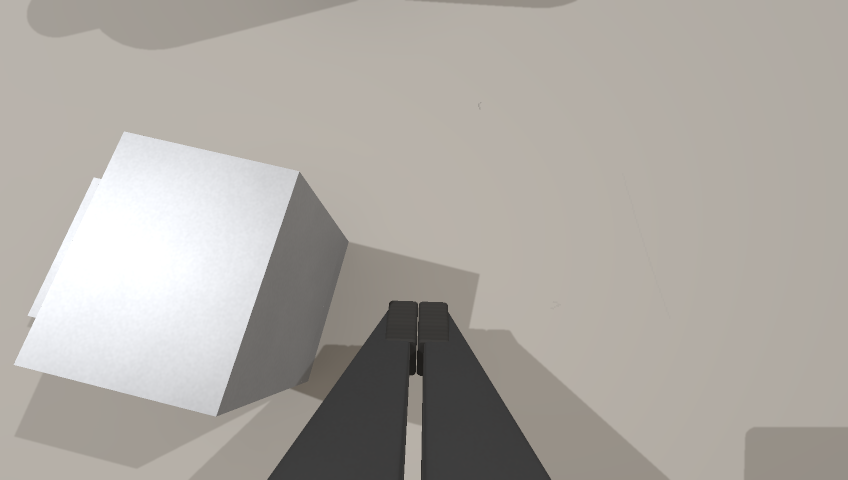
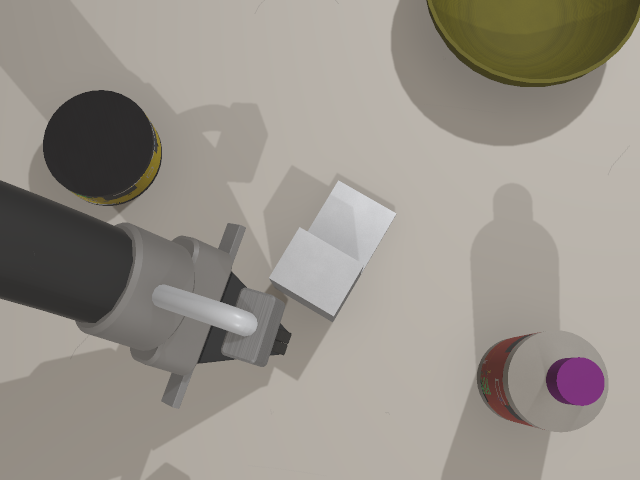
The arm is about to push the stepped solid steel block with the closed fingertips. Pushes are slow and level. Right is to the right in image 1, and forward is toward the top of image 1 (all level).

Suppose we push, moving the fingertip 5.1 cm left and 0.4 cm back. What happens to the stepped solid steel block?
It slides, and turns clockwise by about 30° (seen from above).
